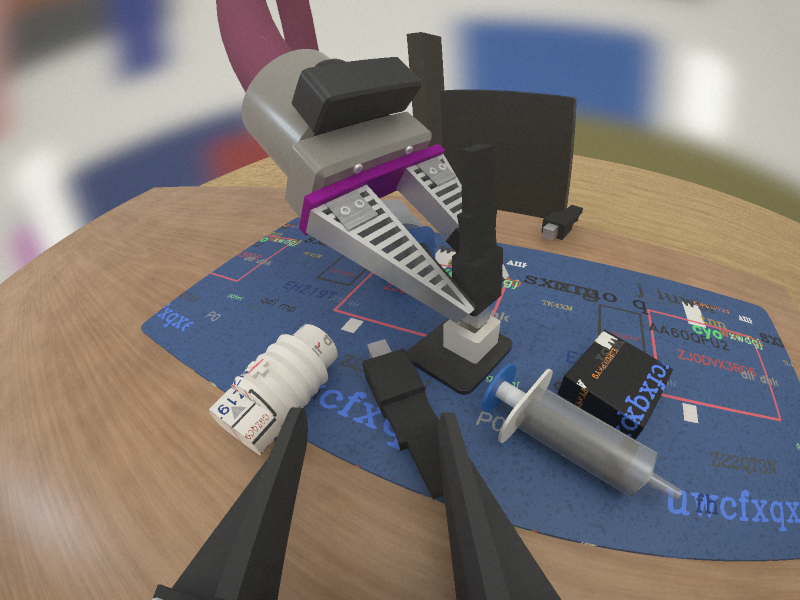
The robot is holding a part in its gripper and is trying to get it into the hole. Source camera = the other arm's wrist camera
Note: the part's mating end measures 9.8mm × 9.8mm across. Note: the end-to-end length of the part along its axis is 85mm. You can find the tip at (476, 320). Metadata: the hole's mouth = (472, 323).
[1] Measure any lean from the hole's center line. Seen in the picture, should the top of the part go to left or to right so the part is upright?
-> right

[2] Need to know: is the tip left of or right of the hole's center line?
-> Right

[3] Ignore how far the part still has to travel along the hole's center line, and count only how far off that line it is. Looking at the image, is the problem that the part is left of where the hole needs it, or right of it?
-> It's right of it.

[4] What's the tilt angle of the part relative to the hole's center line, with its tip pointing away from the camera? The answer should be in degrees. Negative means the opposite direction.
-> 3

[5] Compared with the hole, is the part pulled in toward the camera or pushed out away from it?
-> Pulled in

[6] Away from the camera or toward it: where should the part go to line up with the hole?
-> Away from it
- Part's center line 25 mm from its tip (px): (477, 279)
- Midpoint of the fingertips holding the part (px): (484, 298)
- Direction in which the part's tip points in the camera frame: [0.11, 0.78, 0.61]
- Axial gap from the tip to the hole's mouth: 3.6 mm
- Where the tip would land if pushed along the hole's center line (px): (475, 325)
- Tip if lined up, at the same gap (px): (472, 317)
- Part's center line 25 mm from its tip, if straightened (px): (479, 277)
